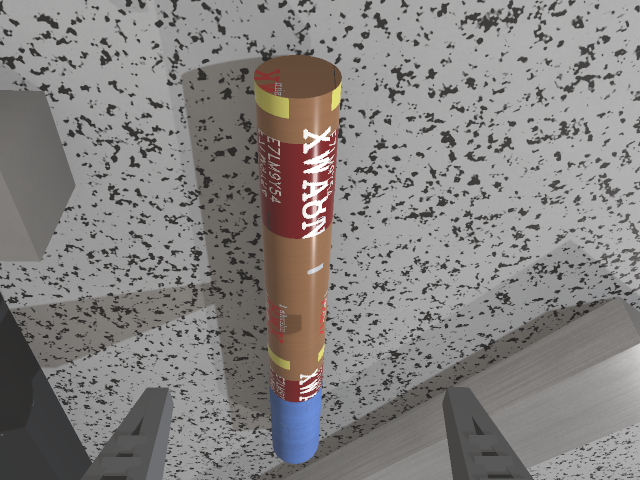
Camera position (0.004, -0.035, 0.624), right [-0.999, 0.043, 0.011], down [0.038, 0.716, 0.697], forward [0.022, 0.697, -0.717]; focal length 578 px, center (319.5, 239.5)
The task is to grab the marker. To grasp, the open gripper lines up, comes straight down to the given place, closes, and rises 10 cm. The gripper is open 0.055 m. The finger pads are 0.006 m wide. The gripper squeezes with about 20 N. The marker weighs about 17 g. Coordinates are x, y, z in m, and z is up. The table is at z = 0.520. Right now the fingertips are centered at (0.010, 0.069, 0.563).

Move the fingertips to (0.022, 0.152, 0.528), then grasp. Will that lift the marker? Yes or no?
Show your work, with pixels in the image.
Open fingertips: (209, 435) and (368, 435)
Their height above the table: 0.008 m
Way in: clear.
The fingers overlap it by 0.008 m from their tips.
Width at the pads: 0.015 m
Once gripped, the pads press on it about 5° from head-on.
Weight: about 17 g
Center of mass: (296, 317), 0.066 m horizontally from the middle of where it's gripped
The pads can hold that.
Answer: Yes
